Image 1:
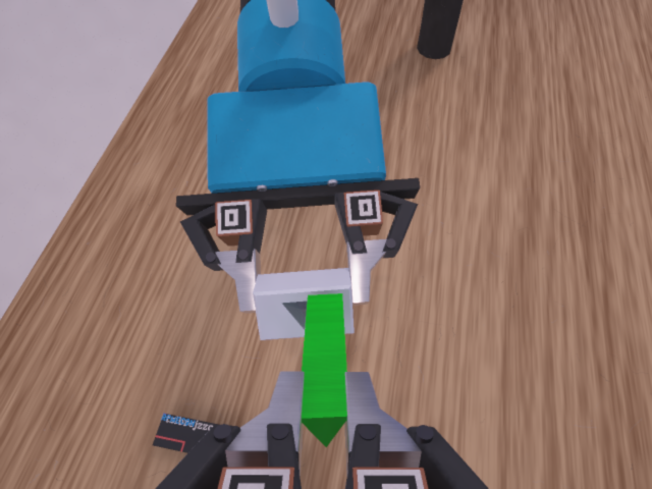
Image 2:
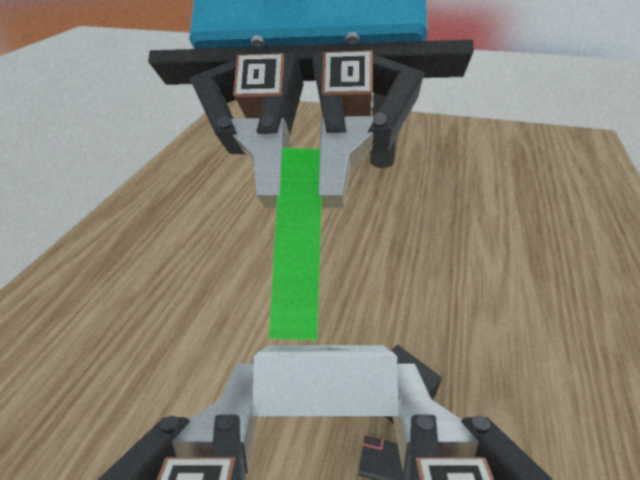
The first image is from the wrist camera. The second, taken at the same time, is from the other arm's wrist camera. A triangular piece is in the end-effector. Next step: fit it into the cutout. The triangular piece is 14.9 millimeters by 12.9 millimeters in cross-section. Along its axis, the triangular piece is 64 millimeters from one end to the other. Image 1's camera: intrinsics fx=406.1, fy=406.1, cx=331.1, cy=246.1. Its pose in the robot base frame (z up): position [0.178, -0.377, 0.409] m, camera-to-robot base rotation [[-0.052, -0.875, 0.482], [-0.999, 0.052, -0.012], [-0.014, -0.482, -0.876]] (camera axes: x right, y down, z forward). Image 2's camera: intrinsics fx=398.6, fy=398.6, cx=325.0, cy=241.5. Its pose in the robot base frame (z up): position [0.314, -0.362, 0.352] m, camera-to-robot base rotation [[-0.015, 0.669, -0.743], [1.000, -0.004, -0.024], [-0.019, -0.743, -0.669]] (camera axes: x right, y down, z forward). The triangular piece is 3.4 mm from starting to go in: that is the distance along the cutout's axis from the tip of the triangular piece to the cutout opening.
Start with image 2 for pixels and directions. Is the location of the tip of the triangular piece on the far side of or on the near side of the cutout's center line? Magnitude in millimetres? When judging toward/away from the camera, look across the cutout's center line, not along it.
Near side, 5.0 mm
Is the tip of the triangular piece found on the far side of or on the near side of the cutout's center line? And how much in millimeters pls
Near side, 5.0 mm
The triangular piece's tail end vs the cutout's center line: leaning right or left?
Right
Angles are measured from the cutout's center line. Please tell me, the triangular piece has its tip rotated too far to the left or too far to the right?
Too far to the left.
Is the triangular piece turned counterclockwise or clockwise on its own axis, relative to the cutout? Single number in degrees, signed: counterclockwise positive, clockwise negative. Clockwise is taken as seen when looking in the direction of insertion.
-1
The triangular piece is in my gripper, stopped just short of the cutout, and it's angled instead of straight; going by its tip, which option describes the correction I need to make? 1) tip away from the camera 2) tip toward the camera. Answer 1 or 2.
1
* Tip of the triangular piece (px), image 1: (325, 302)
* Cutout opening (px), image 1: (302, 311)
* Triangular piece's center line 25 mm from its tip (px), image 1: (325, 340)
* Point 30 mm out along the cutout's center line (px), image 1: (299, 353)
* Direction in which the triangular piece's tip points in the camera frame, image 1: [-0.01, -0.45, 0.90]
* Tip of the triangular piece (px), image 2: (294, 339)
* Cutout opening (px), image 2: (328, 348)
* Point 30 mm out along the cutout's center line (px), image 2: (328, 258)
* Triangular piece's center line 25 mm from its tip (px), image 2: (297, 261)
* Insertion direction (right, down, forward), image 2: [0.00, 0.99, -0.17]
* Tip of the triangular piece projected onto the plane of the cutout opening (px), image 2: (294, 350)
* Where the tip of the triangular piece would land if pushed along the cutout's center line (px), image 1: (325, 298)
